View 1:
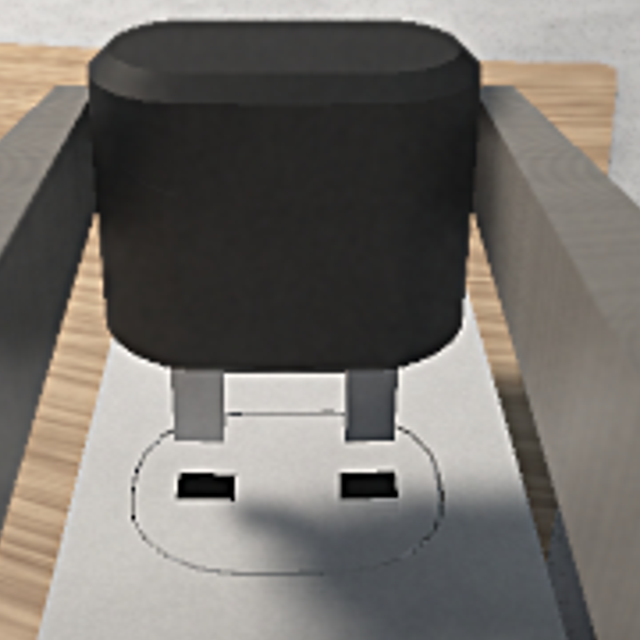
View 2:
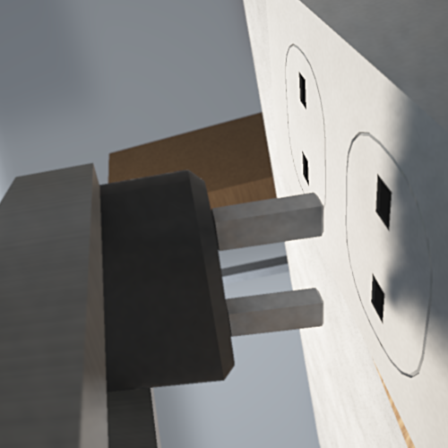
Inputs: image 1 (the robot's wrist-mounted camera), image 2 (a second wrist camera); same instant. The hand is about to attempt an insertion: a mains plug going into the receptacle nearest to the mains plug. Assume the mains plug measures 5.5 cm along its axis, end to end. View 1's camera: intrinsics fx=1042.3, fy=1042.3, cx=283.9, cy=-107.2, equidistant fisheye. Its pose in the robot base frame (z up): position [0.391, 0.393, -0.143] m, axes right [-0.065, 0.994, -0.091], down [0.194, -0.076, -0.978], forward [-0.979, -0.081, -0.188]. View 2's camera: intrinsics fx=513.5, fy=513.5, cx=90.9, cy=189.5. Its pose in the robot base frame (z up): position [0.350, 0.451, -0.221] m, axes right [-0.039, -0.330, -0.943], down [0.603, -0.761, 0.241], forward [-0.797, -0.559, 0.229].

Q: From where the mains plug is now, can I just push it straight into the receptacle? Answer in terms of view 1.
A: Yes. It's lined up and straight, so slide it straight in.
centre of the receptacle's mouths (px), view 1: (287, 487)
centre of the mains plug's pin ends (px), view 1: (284, 435)
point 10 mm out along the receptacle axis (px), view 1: (286, 434)
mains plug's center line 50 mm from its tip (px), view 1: (284, 90)
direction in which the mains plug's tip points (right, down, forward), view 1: [0.00, 0.98, 0.19]
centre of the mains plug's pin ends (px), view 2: (321, 263)
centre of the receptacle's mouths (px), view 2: (380, 253)
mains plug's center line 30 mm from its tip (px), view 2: (152, 285)
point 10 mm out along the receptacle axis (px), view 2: (319, 262)
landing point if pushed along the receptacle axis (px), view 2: (380, 254)
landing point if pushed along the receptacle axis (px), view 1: (285, 487)

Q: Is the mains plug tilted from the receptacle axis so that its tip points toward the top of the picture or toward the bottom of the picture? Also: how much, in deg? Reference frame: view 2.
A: down, 0.4 degrees
